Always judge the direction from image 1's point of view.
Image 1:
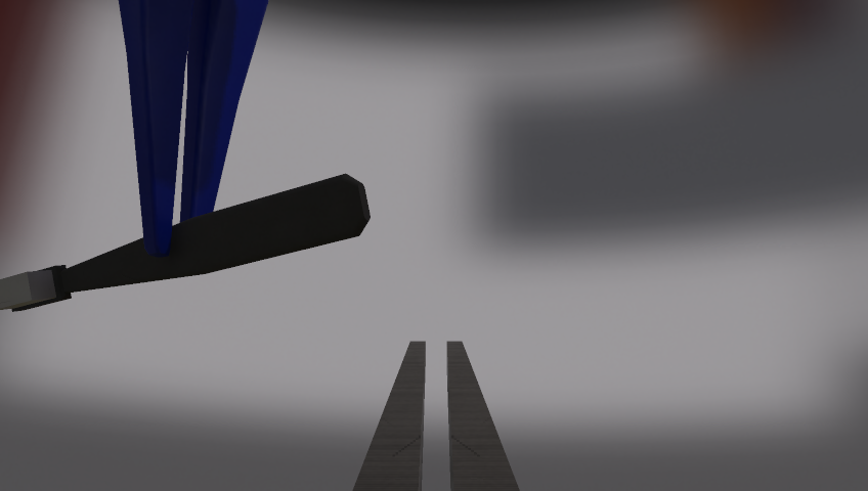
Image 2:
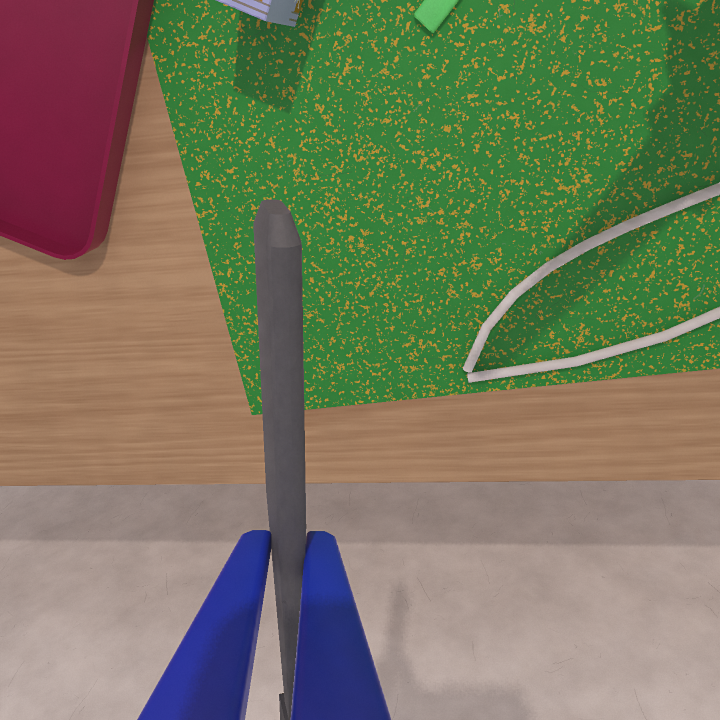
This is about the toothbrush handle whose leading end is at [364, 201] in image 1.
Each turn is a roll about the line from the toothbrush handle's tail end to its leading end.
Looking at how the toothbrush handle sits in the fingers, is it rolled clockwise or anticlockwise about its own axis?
anticlockwise

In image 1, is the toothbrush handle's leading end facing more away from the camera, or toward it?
toward

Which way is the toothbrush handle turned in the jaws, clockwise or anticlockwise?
anticlockwise
